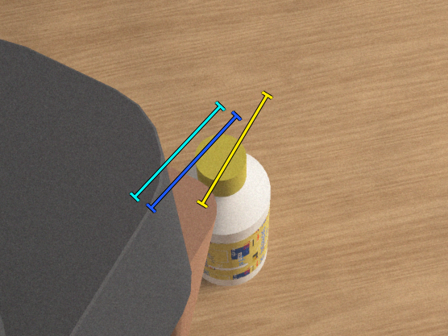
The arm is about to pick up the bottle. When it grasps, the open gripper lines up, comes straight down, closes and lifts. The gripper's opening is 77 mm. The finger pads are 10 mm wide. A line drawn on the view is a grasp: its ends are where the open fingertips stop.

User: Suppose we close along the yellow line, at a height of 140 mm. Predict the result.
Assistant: It's held firmly, and lifts cleanly.
